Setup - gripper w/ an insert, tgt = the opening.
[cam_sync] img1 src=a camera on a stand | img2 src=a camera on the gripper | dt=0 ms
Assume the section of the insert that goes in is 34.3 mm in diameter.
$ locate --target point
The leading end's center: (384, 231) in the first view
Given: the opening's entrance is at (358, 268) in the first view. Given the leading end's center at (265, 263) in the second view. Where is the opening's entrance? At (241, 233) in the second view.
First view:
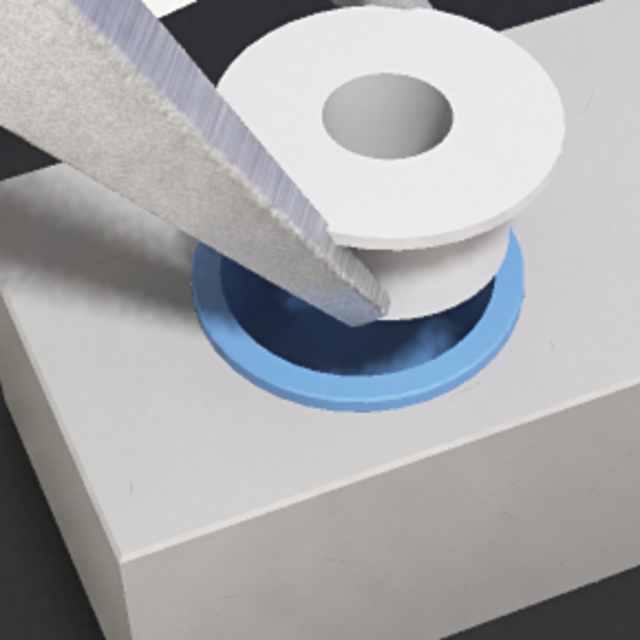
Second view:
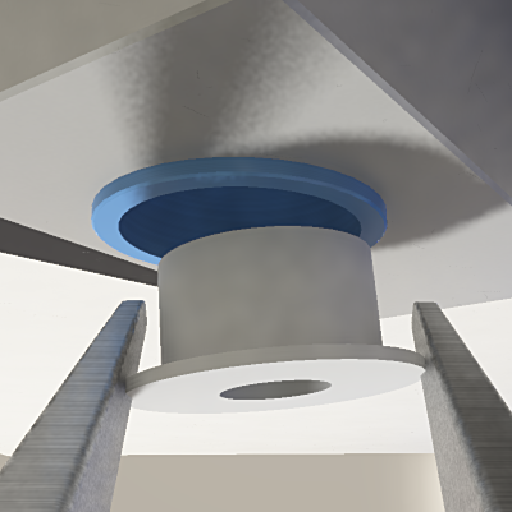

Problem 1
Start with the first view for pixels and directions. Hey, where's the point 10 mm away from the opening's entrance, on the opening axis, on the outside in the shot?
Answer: (357, 219)

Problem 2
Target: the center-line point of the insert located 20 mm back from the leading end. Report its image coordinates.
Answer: (387, 118)

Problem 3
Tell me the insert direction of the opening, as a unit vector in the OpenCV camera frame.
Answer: [-0.01, 0.56, 0.83]

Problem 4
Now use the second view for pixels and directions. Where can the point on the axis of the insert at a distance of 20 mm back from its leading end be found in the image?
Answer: (275, 387)

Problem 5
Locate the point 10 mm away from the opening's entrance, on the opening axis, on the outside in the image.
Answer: (240, 294)

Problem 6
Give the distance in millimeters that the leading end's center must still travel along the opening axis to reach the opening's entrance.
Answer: 4.2 mm

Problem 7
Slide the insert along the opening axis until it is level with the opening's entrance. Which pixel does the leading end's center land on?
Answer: (265, 239)

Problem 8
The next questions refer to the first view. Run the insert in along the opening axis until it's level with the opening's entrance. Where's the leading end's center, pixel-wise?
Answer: (384, 251)

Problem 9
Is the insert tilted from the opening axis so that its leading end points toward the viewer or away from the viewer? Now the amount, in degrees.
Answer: Toward, 4.4°

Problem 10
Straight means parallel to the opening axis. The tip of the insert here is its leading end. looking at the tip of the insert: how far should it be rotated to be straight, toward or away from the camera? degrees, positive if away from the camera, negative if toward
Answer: +4.4°

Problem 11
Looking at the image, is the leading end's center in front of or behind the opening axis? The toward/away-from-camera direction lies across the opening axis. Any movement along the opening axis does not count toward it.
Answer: Behind

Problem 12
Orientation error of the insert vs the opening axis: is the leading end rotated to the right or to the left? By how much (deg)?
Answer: Left, 0.6°

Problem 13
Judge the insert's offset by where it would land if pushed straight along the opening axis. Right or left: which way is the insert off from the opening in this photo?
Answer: It's off to the right.

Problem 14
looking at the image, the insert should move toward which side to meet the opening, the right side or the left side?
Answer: the left side
